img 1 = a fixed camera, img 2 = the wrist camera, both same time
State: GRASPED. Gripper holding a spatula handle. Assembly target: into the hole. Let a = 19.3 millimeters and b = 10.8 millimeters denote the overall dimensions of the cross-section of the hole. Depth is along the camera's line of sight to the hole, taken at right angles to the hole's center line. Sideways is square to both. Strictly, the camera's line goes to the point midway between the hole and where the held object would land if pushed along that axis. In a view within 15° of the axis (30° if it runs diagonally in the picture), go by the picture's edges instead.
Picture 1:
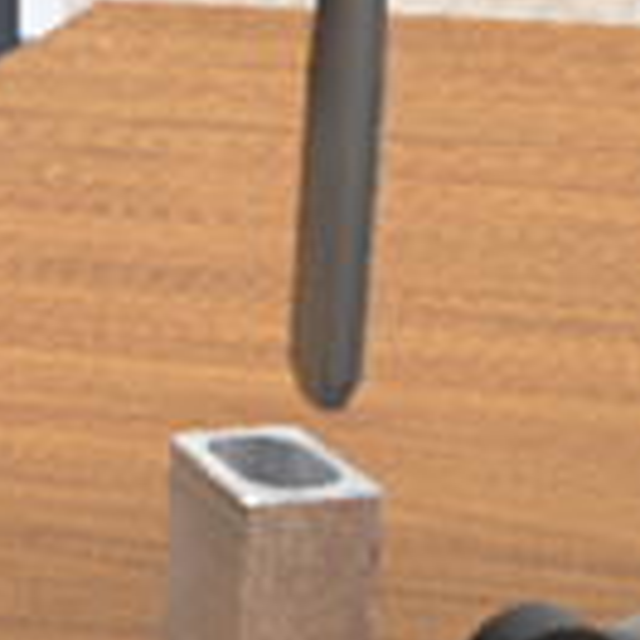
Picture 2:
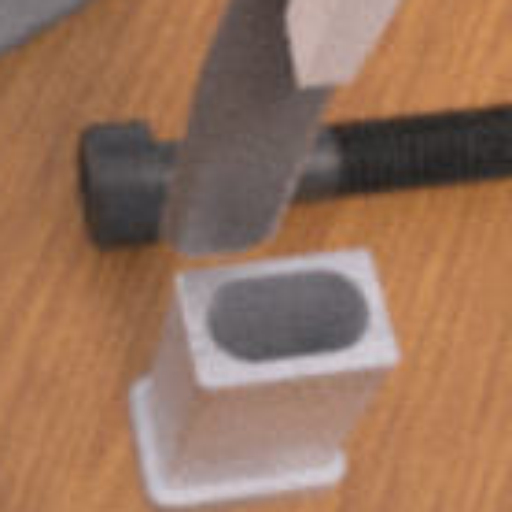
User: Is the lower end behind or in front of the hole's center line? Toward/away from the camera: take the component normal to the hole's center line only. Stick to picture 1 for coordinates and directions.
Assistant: behind
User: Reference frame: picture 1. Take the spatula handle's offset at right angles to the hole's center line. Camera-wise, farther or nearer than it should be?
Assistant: Farther
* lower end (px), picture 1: (321, 401)
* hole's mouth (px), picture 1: (273, 461)
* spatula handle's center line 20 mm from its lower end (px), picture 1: (335, 216)
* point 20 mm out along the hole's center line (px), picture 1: (285, 272)
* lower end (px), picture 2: (212, 244)
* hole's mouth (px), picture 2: (287, 315)
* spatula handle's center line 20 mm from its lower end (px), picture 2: (244, 148)
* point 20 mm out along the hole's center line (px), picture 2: (325, 229)
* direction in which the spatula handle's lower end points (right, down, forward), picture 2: [-0.05, 0.40, 0.91]
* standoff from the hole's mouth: 3.7 mm
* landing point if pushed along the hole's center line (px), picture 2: (208, 259)
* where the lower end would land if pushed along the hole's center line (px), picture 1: (319, 435)
